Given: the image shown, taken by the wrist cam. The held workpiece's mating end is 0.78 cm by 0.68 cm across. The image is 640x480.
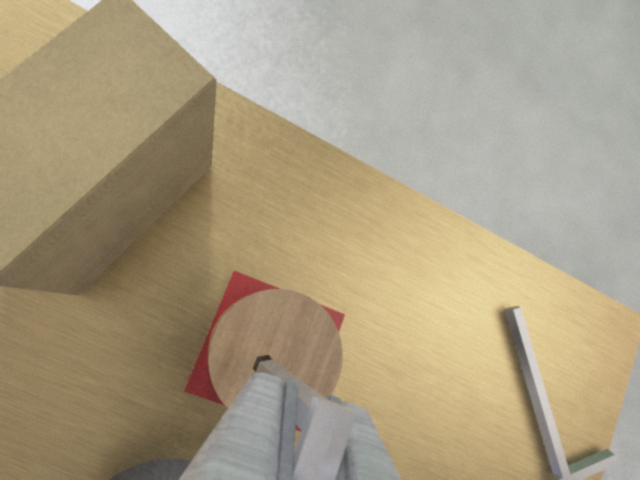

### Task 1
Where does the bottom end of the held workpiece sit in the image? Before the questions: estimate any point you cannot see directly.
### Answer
[267, 371]
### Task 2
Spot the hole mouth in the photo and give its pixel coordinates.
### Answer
[264, 366]
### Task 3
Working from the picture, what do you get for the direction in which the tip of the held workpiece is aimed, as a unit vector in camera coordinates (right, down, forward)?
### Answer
[-0.23, 0.14, 0.96]
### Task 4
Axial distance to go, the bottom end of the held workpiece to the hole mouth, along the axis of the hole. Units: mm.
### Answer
Can't tell exactly when looking along the axis: roughly 0 to 17 mm. A look from the side would help.
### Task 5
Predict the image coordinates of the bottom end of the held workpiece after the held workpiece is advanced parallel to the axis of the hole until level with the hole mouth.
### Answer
[263, 368]
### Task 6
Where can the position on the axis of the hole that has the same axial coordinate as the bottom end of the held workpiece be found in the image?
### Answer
[267, 369]
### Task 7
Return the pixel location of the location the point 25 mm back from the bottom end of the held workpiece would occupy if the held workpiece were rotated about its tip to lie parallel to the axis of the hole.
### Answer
[279, 382]
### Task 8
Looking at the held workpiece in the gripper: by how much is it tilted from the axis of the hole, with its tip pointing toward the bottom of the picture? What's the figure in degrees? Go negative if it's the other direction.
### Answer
0
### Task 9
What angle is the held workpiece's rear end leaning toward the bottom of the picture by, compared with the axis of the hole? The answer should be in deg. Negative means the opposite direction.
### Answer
0
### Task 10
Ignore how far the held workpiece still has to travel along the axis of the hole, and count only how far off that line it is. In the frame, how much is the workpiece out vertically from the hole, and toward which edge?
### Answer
0.6 mm, toward the bottom edge
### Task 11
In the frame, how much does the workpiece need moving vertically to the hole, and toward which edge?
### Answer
0.6 mm, toward the top edge
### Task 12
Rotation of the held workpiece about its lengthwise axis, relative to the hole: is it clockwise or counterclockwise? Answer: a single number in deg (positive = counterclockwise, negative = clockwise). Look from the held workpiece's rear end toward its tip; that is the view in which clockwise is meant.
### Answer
0
